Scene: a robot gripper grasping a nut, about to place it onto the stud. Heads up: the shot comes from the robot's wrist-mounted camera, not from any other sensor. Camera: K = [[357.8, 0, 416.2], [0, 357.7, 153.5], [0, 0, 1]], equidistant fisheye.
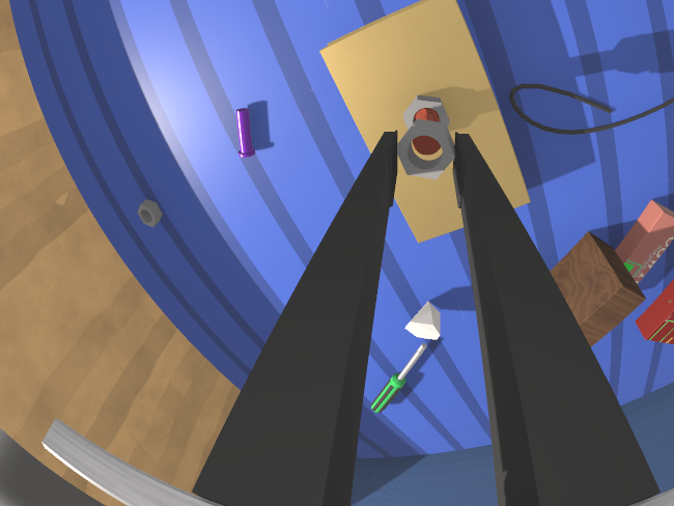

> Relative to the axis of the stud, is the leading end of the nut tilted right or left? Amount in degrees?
8° right
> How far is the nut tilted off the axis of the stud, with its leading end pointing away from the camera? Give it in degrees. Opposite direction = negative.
5
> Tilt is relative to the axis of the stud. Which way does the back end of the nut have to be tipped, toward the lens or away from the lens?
Away from the lens
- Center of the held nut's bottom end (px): (428, 144)
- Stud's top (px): (427, 142)
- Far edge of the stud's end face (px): (427, 155)
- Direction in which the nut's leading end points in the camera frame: [0.15, -0.31, 0.94]
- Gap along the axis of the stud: 2.8 mm
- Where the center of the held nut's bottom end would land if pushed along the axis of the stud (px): (428, 142)
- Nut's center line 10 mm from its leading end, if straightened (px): (428, 154)
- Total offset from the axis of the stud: 0.3 mm
